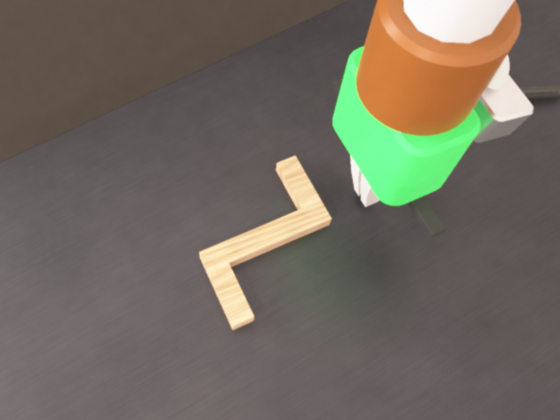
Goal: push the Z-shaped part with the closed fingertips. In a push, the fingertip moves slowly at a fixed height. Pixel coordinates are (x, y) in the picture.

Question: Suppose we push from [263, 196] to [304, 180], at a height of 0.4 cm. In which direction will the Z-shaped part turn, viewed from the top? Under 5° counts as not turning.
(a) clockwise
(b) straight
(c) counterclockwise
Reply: a
